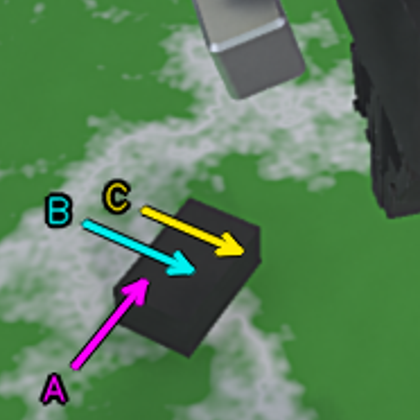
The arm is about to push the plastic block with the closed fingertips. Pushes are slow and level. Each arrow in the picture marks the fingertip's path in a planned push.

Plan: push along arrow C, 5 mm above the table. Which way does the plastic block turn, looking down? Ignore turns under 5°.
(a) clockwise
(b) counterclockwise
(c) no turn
a
